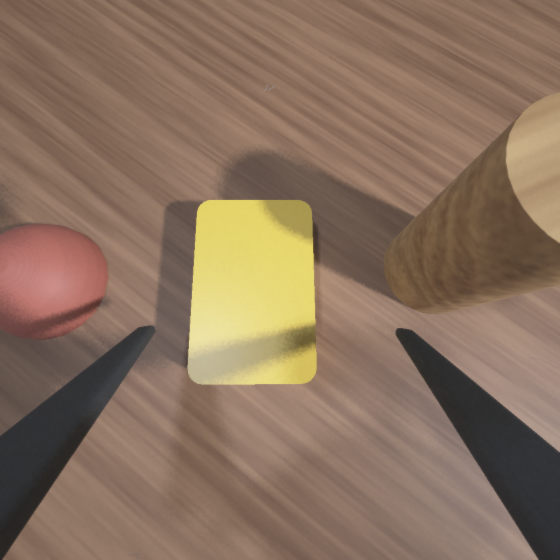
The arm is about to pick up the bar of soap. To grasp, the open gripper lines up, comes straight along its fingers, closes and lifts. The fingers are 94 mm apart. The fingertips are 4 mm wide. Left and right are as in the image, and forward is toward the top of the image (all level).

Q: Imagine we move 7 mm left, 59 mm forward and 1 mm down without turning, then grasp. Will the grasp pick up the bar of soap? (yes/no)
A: no
